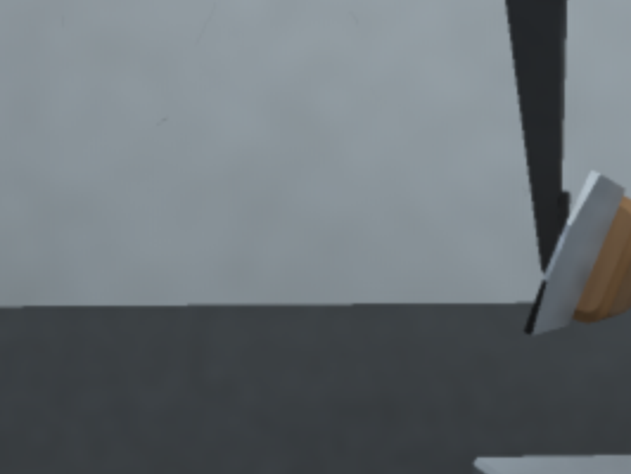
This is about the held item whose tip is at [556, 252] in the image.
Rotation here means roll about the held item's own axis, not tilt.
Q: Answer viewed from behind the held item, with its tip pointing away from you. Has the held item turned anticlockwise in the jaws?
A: yes
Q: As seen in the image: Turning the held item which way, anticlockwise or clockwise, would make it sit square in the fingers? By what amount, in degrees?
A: anticlockwise, 21°
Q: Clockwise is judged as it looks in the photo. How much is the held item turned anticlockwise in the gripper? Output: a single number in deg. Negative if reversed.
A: -21
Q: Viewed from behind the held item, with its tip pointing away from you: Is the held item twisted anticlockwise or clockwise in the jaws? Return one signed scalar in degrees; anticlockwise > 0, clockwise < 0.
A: 21
